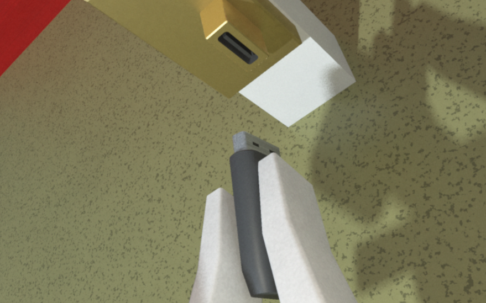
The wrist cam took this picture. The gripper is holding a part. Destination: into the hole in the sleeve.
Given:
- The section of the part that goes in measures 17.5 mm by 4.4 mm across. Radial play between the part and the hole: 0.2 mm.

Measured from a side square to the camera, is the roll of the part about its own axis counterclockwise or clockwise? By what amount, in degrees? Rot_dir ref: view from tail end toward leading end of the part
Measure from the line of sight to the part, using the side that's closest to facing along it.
33.8 deg counterclockwise
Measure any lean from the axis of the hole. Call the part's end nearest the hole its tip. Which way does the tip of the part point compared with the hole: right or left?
Right
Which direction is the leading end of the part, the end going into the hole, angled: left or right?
right
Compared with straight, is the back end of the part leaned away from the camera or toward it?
Away from the camera
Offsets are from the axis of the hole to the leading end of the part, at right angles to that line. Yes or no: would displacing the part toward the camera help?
No
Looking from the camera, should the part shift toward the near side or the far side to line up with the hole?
Far side
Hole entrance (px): (238, 48)
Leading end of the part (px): (256, 142)
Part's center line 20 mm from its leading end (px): (266, 209)
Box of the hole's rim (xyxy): [217, 32, 258, 63]
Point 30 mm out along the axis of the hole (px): (256, 111)
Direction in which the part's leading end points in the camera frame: [-0.10, -0.90, 0.42]
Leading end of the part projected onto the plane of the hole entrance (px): (228, 39)
